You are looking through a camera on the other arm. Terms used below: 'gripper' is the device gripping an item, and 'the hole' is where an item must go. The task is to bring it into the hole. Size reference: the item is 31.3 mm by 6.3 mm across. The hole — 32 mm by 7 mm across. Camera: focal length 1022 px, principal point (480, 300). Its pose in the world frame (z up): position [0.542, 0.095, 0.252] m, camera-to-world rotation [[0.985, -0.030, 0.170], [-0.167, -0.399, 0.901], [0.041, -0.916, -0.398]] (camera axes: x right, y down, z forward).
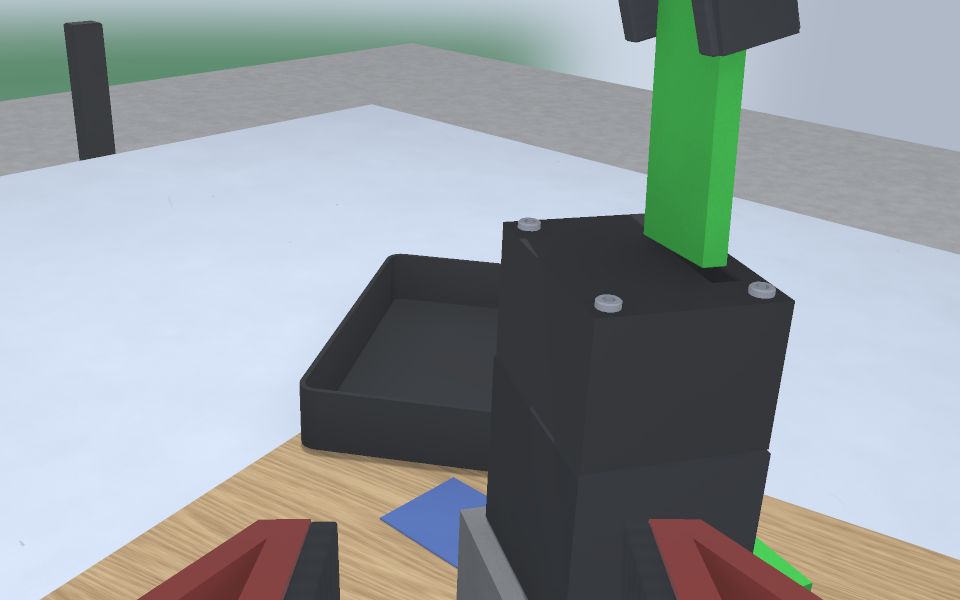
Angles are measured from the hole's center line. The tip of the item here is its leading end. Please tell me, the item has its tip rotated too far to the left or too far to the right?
Too far to the right.
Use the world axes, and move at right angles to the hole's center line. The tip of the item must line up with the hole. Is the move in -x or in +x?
+x
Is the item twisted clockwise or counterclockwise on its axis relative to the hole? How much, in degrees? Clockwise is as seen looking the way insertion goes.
0°
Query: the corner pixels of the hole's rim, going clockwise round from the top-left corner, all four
(653, 236), (677, 234), (738, 280), (712, 282)
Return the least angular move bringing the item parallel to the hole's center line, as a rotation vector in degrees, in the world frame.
[5, 1, 0]
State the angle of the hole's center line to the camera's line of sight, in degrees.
70°
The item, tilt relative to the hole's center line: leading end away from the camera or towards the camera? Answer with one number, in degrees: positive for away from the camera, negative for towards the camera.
-4
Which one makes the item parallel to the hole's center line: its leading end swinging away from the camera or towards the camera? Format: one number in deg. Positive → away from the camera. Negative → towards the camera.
4
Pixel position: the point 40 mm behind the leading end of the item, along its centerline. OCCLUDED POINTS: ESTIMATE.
(695, 86)
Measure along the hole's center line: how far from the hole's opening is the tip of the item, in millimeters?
3 mm
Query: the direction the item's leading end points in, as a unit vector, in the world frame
[0.01, -0.09, -1.00]
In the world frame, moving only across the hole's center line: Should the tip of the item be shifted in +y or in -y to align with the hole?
+y
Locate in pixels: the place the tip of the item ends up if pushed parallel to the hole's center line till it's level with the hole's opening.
(681, 261)
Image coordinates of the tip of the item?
(682, 249)
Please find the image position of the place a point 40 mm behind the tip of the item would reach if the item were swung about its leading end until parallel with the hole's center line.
(703, 88)
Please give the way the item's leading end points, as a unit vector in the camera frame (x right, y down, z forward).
[-0.01, 0.95, 0.32]
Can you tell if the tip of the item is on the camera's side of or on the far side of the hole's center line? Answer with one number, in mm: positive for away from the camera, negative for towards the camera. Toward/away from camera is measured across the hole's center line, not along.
-4
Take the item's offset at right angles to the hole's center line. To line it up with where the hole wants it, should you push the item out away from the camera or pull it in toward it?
Push out
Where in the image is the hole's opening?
(694, 257)
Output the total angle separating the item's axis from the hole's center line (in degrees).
5°
